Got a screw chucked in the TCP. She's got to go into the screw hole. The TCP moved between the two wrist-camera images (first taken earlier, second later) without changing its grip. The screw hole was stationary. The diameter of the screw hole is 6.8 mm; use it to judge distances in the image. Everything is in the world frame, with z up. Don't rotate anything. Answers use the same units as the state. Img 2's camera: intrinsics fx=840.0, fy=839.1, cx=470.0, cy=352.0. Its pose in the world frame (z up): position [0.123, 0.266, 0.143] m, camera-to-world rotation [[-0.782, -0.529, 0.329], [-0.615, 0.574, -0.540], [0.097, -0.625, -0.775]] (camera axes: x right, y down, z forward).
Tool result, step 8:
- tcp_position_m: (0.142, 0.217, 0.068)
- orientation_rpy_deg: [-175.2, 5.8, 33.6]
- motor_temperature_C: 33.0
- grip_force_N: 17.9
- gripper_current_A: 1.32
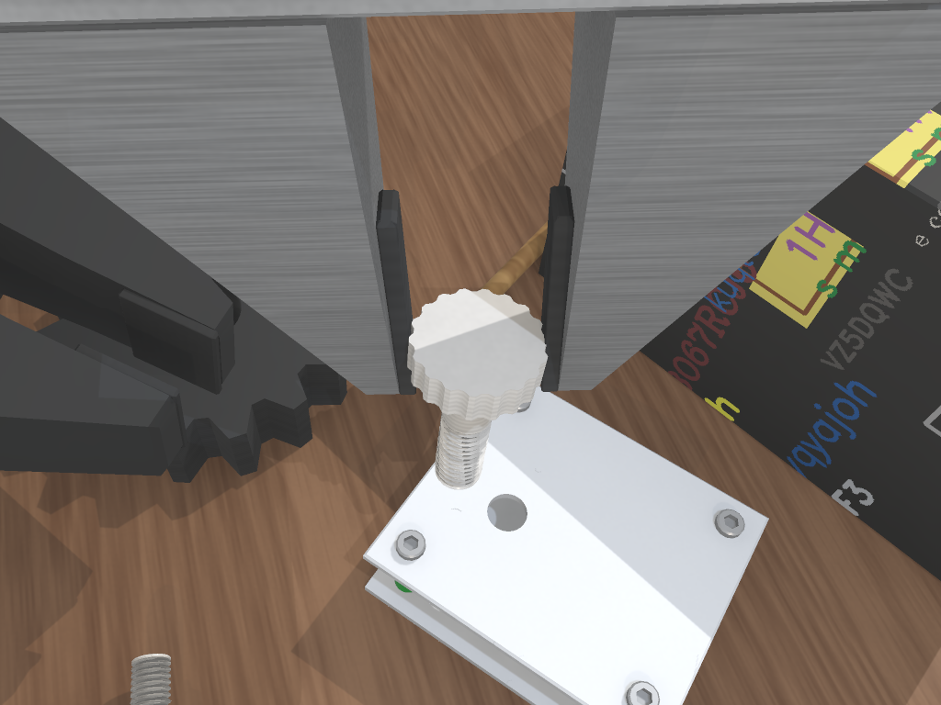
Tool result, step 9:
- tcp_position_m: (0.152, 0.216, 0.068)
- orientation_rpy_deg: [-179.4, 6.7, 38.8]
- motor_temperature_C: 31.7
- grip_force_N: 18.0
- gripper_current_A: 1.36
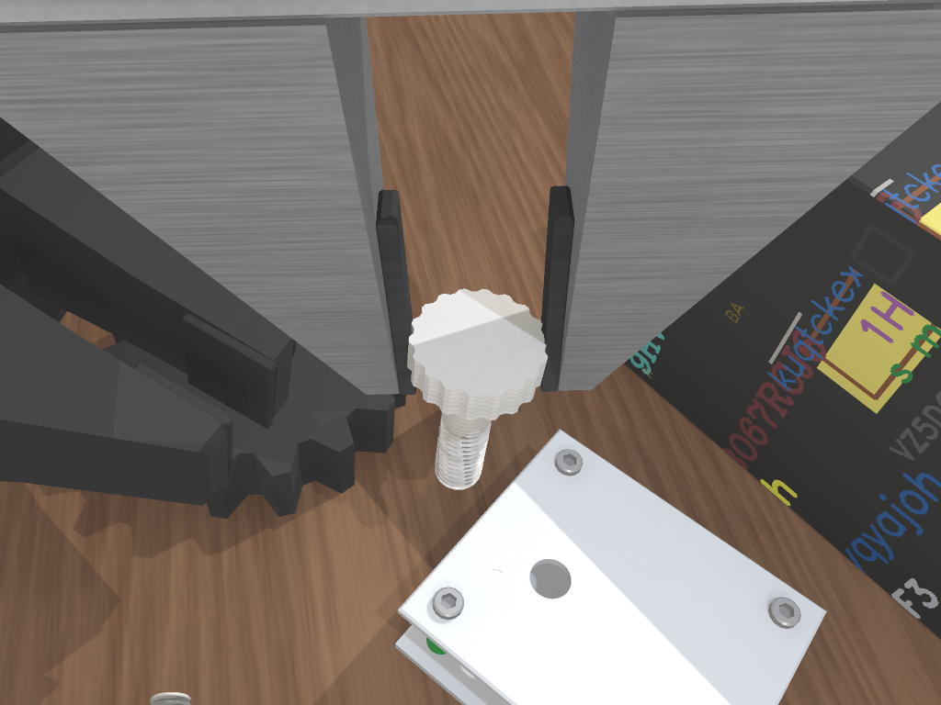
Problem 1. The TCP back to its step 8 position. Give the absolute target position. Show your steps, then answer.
Now at (0.152, 0.216, 0.068)
Move by (-0.010, 0.001, 0.000)
x: 0.152 - 0.010 = 0.142
y: 0.216 + 0.001 = 0.217
z: 0.068 + 0.000 = 0.068
=> (0.142, 0.217, 0.068)
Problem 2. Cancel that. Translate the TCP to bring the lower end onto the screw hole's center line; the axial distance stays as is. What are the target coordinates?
(0.139, 0.204, 0.068)
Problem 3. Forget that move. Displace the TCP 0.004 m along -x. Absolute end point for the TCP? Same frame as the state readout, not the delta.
(0.148, 0.216, 0.068)
